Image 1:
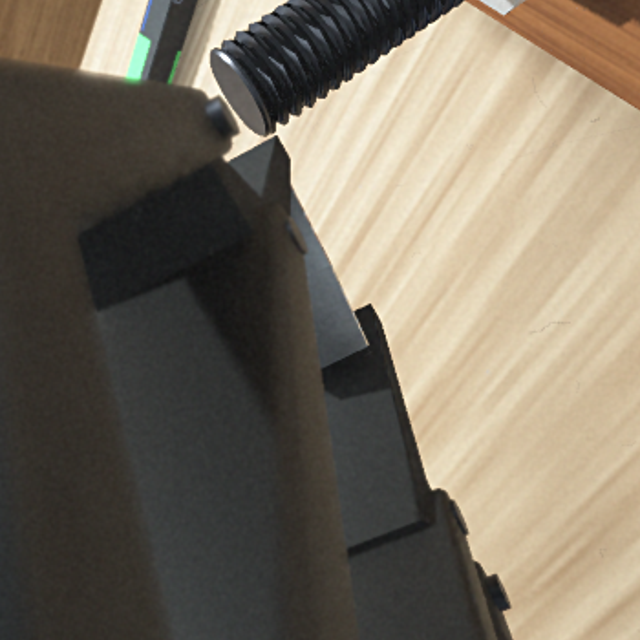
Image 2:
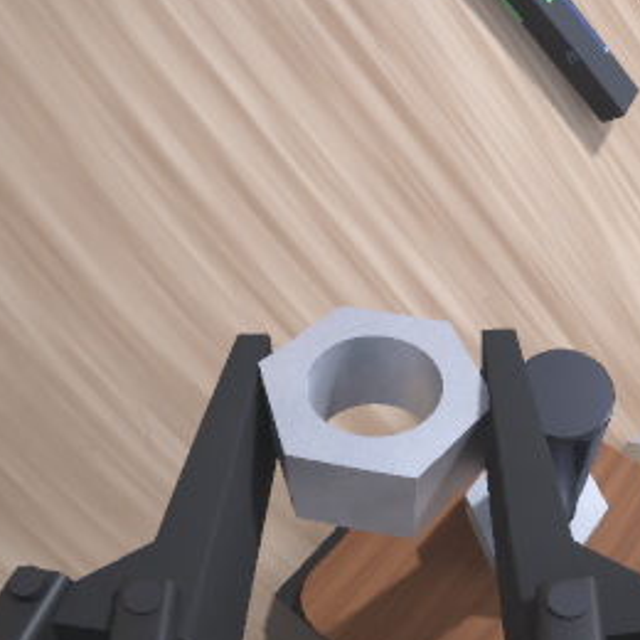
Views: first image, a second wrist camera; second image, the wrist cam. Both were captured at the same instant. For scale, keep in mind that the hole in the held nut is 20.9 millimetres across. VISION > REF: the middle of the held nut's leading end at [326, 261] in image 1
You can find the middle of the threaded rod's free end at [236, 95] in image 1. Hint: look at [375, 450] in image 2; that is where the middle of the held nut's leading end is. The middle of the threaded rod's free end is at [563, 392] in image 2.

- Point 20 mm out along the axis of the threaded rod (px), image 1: [149, 153]
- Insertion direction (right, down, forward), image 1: [0.80, -0.58, 0.18]
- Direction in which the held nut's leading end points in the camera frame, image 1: [0.90, -0.43, -0.03]
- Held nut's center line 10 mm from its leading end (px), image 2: [374, 412]
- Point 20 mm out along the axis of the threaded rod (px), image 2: [576, 334]
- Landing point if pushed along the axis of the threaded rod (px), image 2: [378, 461]
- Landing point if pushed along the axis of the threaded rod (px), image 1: [346, 246]
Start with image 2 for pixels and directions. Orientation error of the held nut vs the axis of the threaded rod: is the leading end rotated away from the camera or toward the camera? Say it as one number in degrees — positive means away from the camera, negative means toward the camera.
-15
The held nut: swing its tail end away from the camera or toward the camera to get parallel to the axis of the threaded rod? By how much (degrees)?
15° toward
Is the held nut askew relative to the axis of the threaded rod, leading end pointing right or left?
Left
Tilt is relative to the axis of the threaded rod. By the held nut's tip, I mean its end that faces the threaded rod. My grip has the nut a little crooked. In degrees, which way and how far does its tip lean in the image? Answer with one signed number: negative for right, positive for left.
5°
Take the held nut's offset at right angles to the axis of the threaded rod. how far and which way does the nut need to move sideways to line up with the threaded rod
33 mm right
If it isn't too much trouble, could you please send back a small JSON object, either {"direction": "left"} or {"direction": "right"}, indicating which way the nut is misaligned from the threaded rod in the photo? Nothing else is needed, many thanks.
{"direction": "left"}
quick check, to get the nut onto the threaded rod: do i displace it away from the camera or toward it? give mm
away from the camera, 14 mm
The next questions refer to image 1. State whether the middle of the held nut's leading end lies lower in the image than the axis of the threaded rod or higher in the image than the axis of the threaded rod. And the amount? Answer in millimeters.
35 mm lower
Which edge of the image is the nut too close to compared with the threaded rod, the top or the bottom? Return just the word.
bottom
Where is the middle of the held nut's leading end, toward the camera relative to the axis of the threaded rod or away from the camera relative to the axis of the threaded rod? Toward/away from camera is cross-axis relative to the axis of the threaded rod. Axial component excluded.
Toward
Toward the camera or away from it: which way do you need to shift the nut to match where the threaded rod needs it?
Away
